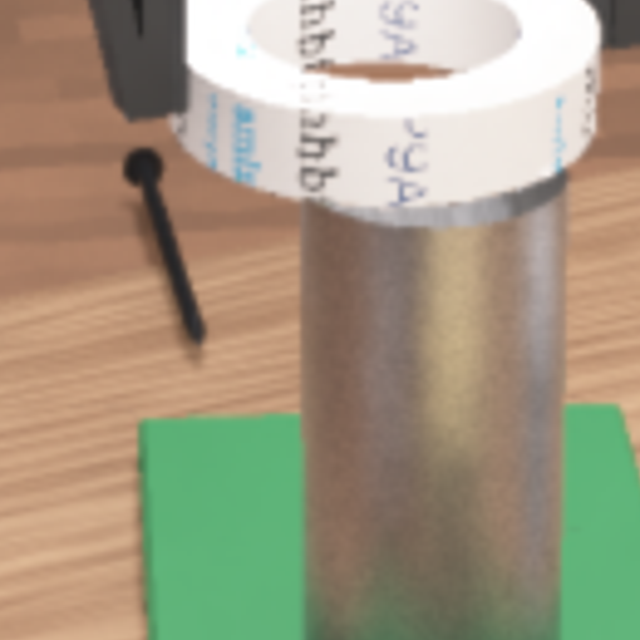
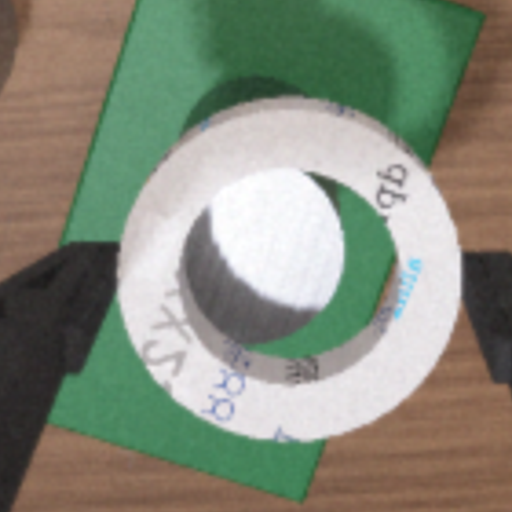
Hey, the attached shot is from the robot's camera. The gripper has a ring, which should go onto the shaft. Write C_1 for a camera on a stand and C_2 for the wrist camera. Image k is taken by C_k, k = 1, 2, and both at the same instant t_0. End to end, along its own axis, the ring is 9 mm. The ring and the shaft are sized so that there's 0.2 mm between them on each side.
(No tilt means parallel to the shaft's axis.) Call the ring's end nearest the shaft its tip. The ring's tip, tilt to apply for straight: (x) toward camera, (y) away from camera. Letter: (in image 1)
x

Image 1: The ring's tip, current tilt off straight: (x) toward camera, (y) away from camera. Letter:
y

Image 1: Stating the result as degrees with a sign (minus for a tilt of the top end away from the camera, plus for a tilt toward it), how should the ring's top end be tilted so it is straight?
-2°

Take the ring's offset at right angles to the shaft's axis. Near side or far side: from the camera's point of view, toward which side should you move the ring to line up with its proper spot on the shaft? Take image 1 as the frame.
Far side

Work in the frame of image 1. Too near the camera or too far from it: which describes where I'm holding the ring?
Too near the camera.

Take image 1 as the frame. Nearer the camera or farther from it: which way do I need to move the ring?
Farther from it.

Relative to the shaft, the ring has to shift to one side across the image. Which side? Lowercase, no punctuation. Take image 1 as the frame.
right
